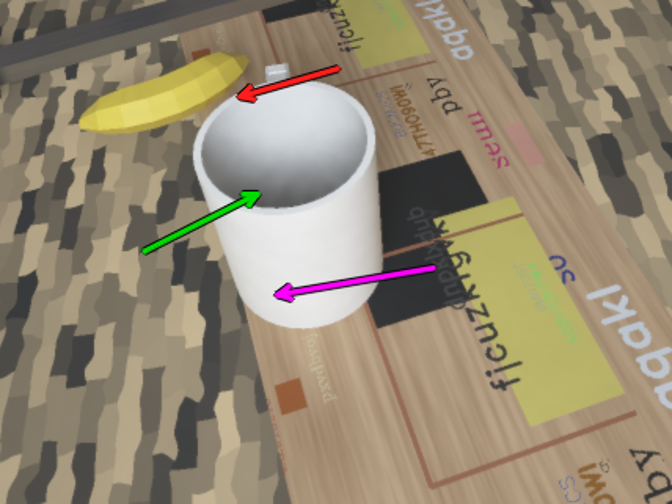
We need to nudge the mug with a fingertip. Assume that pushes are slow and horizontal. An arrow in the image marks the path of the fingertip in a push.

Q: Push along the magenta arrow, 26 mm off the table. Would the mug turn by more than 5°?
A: Yes
